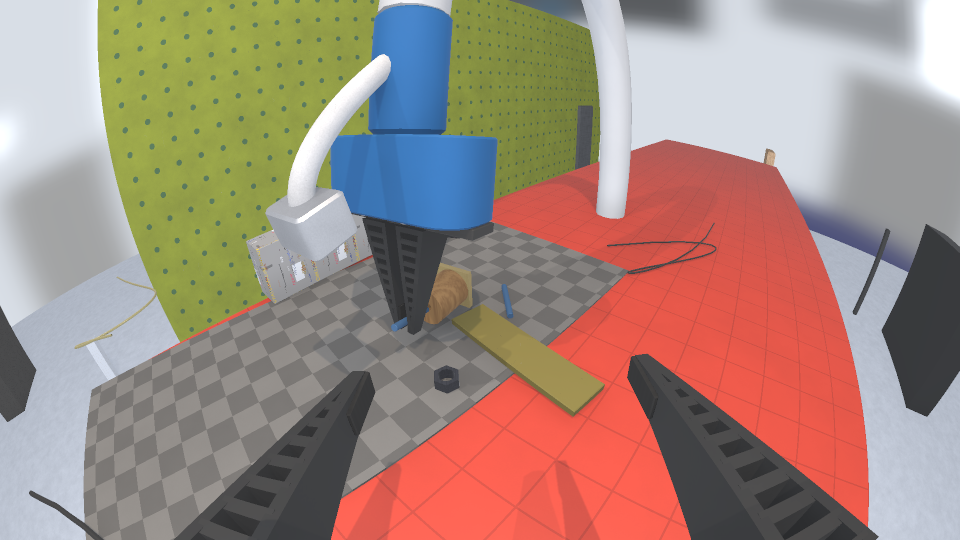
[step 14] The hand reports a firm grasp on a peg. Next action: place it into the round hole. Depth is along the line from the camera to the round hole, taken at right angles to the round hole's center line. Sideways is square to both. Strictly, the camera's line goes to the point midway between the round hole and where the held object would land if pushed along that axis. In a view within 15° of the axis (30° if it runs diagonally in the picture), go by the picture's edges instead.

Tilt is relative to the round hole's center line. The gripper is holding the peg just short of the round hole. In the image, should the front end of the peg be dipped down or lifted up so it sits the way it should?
up
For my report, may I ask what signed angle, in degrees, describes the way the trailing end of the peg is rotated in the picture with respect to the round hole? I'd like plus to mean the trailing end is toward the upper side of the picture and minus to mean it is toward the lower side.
+4.4°
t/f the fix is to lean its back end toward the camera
false
